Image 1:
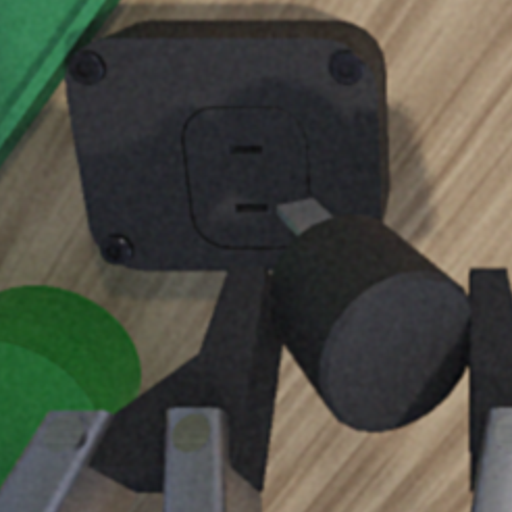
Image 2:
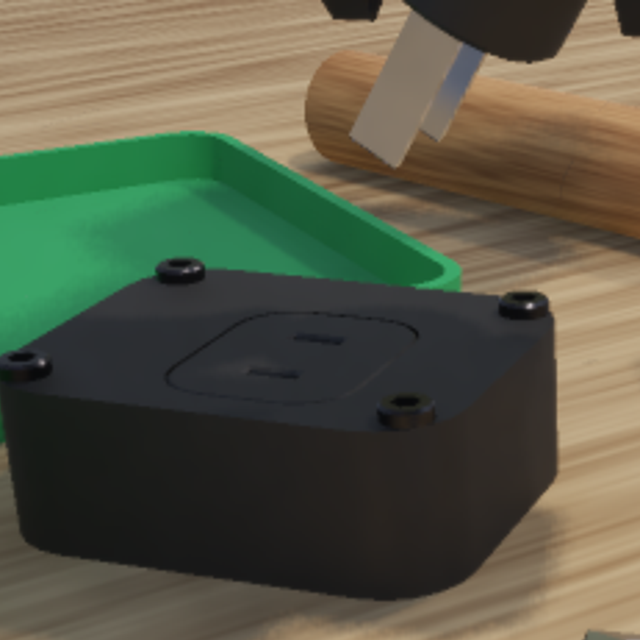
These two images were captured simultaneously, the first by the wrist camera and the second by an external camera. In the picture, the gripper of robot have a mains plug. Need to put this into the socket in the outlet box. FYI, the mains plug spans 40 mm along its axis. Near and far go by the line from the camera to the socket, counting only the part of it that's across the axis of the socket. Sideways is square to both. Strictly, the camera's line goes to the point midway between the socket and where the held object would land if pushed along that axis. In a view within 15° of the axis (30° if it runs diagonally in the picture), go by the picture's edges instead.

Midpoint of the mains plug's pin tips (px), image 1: (296, 239)
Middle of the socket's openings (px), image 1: (247, 179)
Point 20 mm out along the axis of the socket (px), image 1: (219, 220)
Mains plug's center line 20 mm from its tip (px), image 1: (343, 289)
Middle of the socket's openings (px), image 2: (294, 355)
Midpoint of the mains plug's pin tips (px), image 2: (395, 139)
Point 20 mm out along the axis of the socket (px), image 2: (281, 193)
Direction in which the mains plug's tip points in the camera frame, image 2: [-0.48, 0.68, 0.55]
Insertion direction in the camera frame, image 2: [0.01, 0.88, 0.48]
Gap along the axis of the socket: 27 mm
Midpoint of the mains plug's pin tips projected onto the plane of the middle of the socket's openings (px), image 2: (409, 368)
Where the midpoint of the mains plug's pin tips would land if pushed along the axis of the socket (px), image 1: (323, 180)
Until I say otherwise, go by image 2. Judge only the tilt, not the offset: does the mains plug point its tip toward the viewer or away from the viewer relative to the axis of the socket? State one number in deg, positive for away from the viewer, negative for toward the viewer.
14
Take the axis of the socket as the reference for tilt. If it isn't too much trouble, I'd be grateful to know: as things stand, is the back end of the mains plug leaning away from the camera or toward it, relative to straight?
Toward
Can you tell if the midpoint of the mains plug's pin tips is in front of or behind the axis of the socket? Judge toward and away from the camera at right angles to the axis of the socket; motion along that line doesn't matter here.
In front
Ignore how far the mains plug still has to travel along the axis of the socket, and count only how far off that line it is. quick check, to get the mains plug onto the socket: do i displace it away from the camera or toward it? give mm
away from the camera, 7 mm
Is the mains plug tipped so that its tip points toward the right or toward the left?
Its tip points toward the left.
